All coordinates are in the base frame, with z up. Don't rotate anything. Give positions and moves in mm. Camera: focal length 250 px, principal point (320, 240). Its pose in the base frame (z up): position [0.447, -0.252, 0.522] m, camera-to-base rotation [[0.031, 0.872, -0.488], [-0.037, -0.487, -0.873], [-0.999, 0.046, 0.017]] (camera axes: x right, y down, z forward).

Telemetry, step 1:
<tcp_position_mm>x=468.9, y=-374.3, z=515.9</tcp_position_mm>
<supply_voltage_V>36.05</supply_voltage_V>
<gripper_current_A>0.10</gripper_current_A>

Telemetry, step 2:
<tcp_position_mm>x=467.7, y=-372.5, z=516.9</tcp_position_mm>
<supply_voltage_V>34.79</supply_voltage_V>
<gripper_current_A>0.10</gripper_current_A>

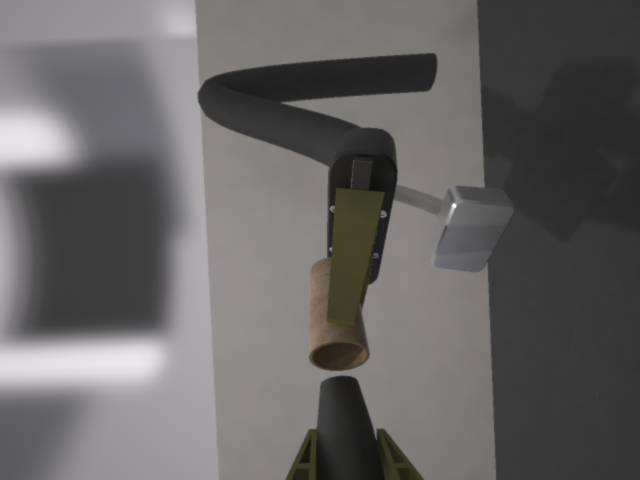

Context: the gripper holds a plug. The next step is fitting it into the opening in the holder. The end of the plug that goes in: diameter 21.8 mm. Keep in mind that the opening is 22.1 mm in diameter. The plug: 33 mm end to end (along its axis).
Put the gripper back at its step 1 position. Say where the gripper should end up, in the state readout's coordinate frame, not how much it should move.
x=468.9, y=-374.3, z=515.9

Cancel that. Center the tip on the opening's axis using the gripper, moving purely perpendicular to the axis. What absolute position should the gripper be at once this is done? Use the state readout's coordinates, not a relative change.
x=461.7, y=-358.1, z=516.5
